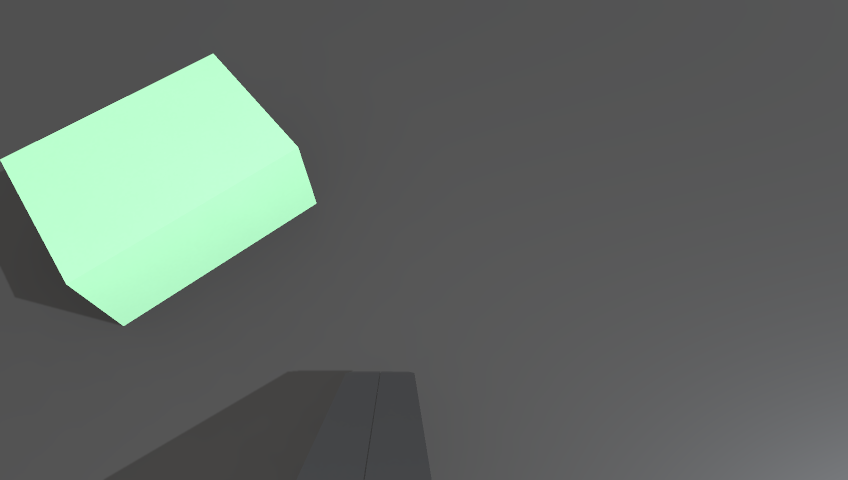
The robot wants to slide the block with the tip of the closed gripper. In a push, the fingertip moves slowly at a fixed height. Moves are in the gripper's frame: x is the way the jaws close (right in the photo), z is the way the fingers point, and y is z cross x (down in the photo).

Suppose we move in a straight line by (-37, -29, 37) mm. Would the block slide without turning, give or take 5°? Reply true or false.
false
